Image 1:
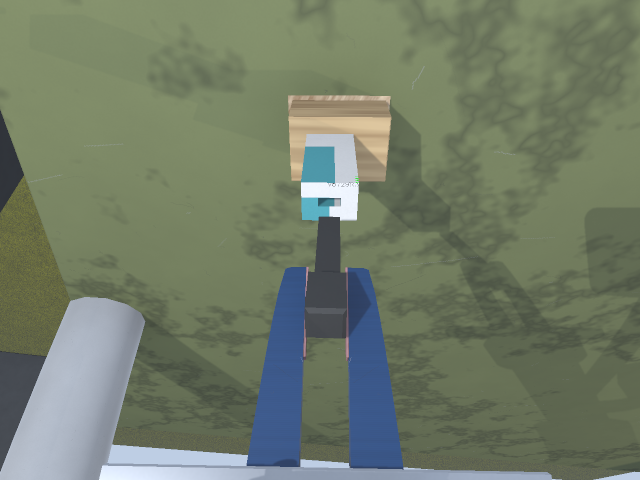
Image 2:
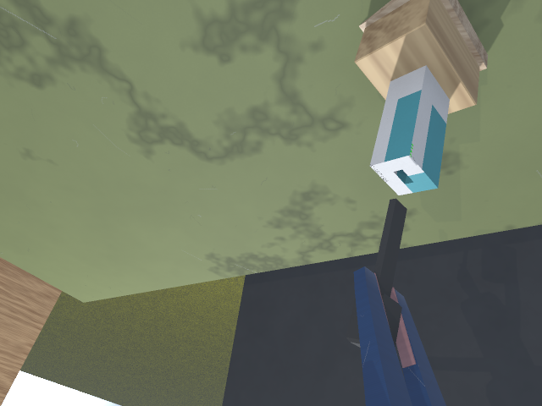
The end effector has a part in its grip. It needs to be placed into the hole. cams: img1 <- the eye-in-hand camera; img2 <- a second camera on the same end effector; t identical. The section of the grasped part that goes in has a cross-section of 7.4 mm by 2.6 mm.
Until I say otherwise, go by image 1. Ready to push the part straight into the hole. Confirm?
Yes. It's lined up and straight, so slide it straight in.
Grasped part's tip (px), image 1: (329, 219)
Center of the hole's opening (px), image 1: (329, 202)
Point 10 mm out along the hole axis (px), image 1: (329, 216)
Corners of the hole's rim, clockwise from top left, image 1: (318, 197), (341, 197), (340, 206), (318, 206)
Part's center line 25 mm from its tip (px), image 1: (327, 262)
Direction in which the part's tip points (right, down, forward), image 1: [0.04, -0.56, 0.83]
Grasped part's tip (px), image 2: (398, 203)
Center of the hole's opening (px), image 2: (403, 177)
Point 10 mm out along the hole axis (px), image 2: (399, 199)
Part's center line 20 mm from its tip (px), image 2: (388, 253)
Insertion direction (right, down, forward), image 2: [0.31, -0.84, 0.45]
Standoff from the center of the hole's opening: 1.2 cm
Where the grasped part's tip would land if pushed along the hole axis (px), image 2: (403, 177)
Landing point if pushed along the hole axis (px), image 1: (329, 202)

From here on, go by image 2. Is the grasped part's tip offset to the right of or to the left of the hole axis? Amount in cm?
0.0 cm
